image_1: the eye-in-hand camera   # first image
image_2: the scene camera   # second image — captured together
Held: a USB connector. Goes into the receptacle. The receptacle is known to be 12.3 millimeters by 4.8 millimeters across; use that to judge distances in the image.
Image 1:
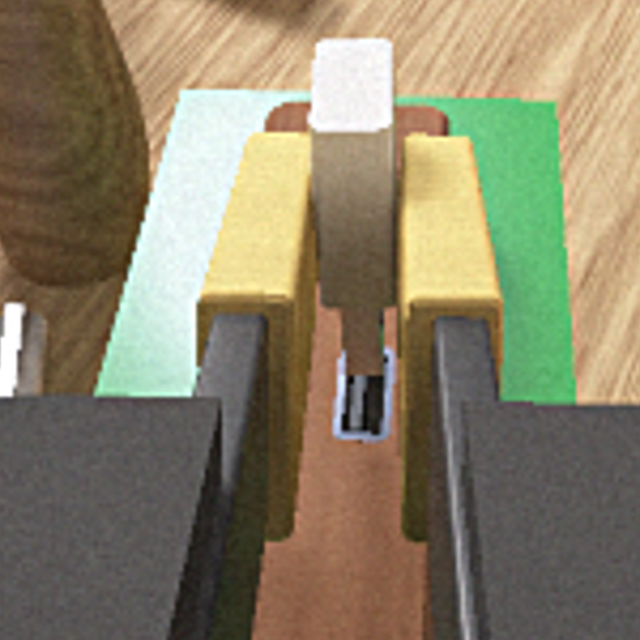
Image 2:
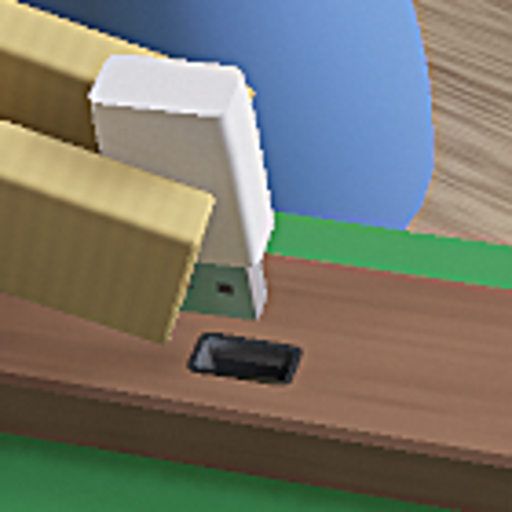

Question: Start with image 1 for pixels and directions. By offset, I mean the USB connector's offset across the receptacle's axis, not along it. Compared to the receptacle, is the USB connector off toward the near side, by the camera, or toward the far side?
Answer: Toward the near side, 1.7 mm.
